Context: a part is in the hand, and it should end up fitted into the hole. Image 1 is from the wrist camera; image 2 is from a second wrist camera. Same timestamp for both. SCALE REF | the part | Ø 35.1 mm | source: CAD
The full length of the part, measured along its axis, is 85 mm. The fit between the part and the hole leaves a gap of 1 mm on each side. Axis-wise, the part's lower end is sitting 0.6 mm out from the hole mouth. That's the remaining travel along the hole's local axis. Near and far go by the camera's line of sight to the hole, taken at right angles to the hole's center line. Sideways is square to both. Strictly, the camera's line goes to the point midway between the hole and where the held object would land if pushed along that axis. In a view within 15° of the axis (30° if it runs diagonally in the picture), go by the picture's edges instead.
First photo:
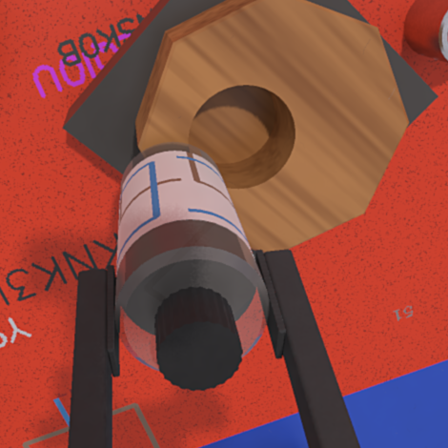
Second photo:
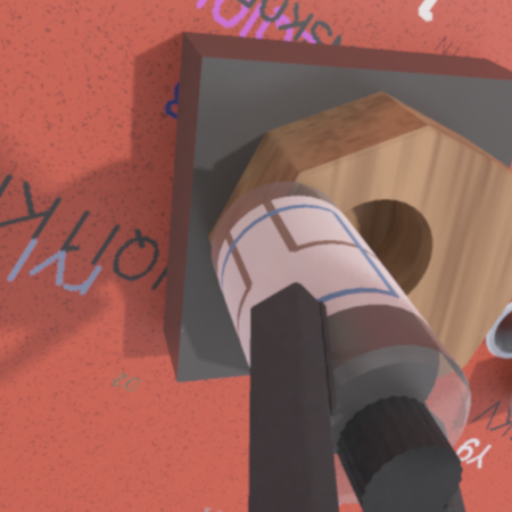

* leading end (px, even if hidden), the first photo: (171, 187)
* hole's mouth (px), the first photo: (242, 138)
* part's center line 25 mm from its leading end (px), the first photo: (177, 220)
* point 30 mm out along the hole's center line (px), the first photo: (264, 169)
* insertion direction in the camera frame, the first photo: [-0.10, -0.35, 0.93]
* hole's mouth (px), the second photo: (373, 259)
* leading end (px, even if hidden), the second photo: (278, 241)
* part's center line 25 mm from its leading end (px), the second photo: (305, 291)
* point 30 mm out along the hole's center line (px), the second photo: (421, 319)
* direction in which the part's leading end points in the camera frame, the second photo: [-0.32, -0.45, 0.83]
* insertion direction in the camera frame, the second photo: [-0.35, -0.45, 0.82]
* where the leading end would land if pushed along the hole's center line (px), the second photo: (277, 239)
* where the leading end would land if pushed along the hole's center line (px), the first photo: (171, 187)
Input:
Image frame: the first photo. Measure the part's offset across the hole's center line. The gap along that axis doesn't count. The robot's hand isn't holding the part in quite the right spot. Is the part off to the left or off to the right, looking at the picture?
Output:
It's off to the left.
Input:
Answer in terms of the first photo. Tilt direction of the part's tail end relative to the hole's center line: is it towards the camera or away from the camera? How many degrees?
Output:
0°
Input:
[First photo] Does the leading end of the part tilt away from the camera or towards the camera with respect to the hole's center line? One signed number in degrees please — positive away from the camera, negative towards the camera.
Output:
0
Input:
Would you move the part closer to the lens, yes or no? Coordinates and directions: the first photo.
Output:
Yes
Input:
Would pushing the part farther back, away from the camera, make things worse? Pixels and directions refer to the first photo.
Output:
Yes
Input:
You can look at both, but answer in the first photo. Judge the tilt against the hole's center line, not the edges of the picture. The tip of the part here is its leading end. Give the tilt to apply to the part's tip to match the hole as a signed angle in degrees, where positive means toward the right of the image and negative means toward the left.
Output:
-2°
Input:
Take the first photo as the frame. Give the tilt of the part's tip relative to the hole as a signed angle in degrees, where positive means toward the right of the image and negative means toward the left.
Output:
+2°
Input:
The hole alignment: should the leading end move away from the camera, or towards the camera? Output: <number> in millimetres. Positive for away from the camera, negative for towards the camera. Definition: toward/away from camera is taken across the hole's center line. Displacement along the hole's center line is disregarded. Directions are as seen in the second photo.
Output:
+23.7
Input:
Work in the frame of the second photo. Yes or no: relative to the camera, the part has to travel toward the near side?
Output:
No
